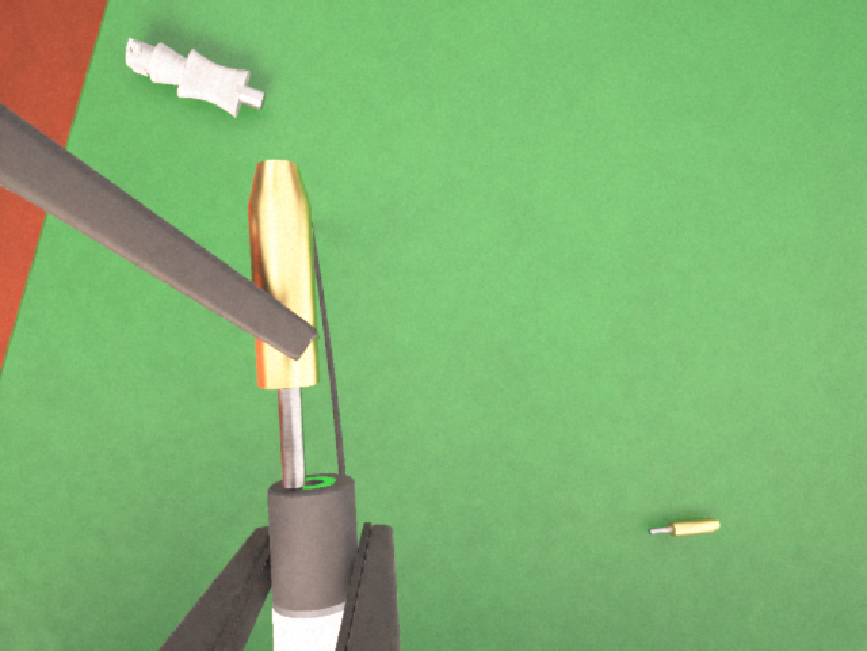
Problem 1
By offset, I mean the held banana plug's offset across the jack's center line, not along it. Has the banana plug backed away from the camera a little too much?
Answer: No
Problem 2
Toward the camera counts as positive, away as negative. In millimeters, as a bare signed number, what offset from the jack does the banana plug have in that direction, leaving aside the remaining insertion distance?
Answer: 4
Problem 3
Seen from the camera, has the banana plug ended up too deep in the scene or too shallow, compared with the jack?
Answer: Too shallow
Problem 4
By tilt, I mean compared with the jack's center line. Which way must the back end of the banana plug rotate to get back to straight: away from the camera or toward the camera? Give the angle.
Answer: Away from the camera, 4°
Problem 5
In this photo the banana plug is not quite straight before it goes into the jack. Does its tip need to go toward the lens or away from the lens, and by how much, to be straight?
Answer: Toward the lens, 4°
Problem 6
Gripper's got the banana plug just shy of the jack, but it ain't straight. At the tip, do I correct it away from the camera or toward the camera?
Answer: Toward
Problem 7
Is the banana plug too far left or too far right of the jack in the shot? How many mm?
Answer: Left, 3 mm
